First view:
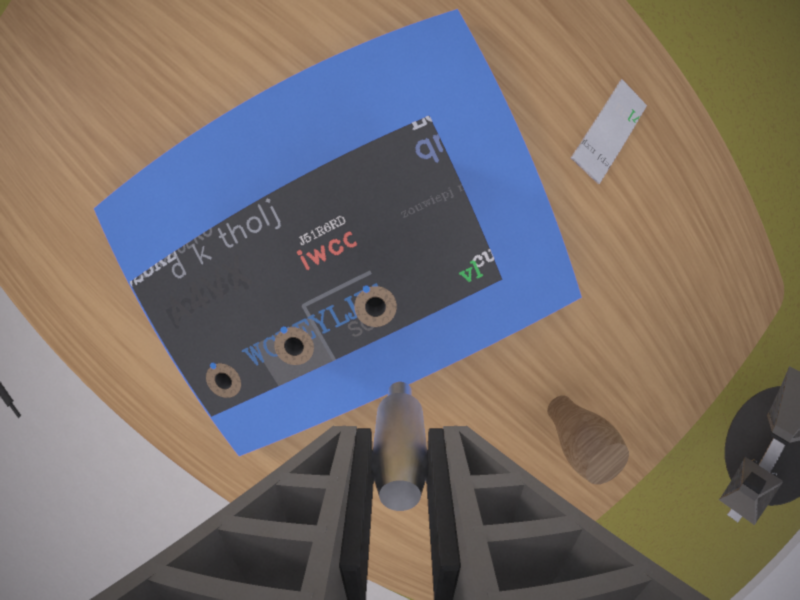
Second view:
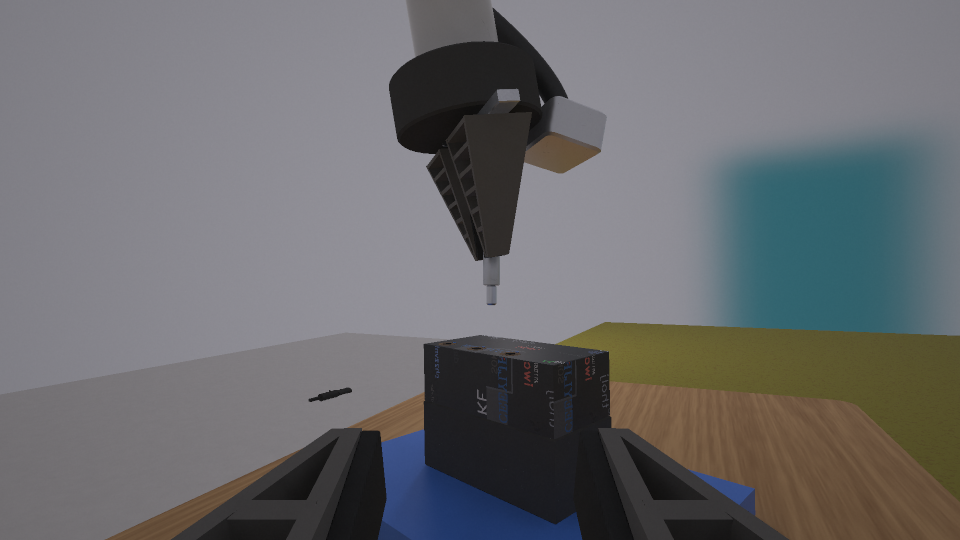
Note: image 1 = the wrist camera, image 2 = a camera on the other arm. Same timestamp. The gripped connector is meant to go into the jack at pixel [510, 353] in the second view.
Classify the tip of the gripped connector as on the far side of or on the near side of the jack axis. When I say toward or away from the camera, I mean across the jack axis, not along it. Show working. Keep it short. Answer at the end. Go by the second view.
The second view: tip at (491, 305), jack at (510, 353)
The first view: tip at (400, 390), jack at (375, 306)
Let g be the gap along the axis, d the offset away from the second view's camera, and s the offset to the right in the second view
s ≈ -9.9 mm
In the second view it looks 26.1 mm out along the axis: 0.98 g + 0.18 d = 26.1
In the first view it looks 4.1 mm across the axis (right is positive): -0.91 d + 0.41 s = 4.1
Solving: g = 28.3 mm, d = -9.0 mm
Answer: Near side
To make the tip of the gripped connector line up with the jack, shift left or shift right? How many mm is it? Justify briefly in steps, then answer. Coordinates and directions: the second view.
Tip at (491, 305), jack at (510, 353)
Gap along the axis ≈ 28.2 mm
Pushed straight in, it lands at (492, 357)
Its miss has a component of 17.9 px left
Scale that way ≈ 1.81 px/mm
Offset = 17.9 / 1.81 = 9.9 mm
Answer: 9.9 mm right
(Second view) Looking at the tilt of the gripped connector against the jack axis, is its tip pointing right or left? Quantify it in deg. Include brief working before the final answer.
Tip at (491, 305)
20 mm back along its center line: (491, 268)
If it were straight, that would be at (490, 268)
The difference has a component of 0.7 px right
At about 1.84 px/mm, that's 0.7 / 1.84 = 0.4 mm
Its tail end leans asin(0.4 / 20) = 1° that way, so its tip points left
Answer: 1 degree left
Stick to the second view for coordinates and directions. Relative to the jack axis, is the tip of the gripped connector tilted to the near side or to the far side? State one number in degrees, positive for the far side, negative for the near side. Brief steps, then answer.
If it were straight, the gripped connector would be seen about 85° from end-on
It's seen about 91° from end-on
Its tail end leans 91 - 85 = 6° to the far side, so its tip points to the near side
Answer: -6
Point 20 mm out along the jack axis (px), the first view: (377, 329)
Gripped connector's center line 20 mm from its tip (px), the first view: (400, 435)
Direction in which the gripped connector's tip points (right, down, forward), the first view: [0.00, -0.20, 0.98]
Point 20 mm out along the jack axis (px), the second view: (509, 318)
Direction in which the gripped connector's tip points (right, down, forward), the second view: [0.00, 1.00, -0.08]
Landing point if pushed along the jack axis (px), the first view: (392, 346)
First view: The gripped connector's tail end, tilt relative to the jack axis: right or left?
Left
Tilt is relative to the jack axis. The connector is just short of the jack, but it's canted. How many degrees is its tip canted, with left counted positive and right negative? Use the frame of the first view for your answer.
-4°
